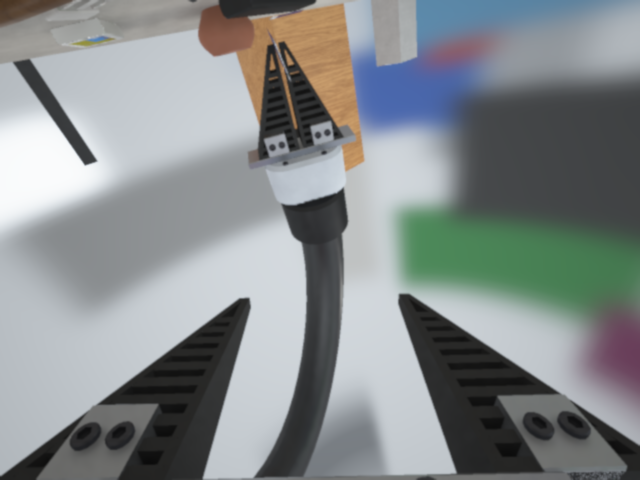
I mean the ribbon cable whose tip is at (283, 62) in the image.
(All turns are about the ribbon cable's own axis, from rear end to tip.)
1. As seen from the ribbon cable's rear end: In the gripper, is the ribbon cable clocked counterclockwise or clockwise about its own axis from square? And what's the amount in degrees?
clockwise, 11 deg
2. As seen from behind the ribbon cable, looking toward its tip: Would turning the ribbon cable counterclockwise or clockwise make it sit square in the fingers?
counterclockwise
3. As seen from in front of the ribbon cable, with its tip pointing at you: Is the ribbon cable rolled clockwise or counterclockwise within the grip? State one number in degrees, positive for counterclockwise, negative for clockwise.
11
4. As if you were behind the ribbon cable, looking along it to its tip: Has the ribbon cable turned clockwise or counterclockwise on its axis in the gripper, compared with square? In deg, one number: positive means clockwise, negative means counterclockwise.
11
